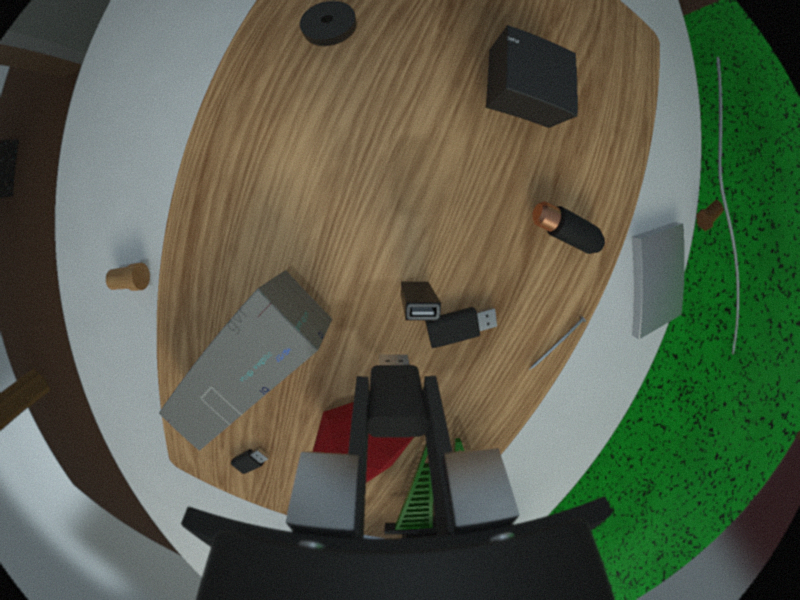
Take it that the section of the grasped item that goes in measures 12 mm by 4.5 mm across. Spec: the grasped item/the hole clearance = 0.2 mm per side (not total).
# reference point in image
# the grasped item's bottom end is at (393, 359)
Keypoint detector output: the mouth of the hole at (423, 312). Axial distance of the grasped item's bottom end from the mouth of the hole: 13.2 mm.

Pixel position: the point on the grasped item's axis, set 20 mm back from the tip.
(395, 385)
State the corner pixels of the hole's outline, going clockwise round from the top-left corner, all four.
(409, 306), (437, 306), (436, 316), (409, 317)
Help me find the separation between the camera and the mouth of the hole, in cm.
13.0 cm
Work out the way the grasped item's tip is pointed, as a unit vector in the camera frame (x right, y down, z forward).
[0.00, -0.31, 0.95]
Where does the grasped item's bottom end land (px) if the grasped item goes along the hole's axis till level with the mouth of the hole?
(392, 345)
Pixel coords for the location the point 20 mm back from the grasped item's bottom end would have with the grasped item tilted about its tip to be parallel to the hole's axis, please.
(395, 385)
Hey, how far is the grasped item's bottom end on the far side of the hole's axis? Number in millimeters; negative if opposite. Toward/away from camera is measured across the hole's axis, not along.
13.4
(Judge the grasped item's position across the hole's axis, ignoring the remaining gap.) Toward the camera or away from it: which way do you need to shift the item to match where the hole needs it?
Toward
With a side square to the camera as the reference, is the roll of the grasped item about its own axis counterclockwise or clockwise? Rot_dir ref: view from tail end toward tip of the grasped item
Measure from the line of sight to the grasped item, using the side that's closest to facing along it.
Clockwise
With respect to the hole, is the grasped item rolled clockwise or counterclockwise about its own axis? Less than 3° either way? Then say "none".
none
